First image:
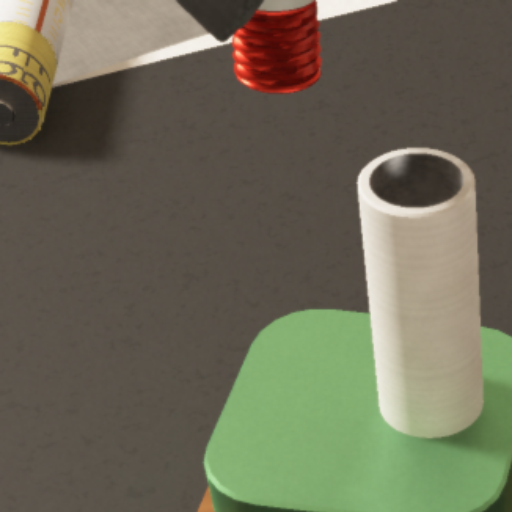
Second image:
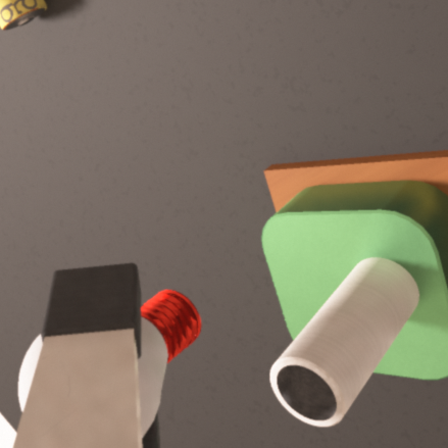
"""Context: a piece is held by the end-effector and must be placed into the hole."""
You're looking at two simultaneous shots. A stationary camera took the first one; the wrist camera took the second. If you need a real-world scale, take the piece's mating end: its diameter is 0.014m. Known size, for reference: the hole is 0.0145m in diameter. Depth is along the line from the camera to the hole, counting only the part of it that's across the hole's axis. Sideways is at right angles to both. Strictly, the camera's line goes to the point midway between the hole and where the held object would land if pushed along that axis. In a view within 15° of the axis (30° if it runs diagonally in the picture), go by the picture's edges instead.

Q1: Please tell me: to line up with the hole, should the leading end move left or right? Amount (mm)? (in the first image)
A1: Right, 20 mm
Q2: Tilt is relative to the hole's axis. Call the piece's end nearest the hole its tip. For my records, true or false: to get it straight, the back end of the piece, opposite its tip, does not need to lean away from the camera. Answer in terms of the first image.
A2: True
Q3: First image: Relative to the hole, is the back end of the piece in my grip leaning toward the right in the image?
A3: Yes
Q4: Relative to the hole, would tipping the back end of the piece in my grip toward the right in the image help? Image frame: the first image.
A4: No
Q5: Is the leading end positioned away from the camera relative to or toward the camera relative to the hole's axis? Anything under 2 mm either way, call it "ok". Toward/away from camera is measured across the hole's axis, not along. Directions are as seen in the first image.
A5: Away
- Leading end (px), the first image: (278, 75)
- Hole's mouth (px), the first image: (416, 180)
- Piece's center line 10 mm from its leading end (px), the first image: (274, 15)
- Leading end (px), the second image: (178, 315)
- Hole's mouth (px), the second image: (305, 393)
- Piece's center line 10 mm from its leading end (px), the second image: (153, 335)
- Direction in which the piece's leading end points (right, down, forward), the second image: [0.62, -0.29, 0.73]
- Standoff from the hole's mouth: 3 mm
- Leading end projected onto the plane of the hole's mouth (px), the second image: (186, 307)
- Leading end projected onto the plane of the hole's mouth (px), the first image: (281, 93)
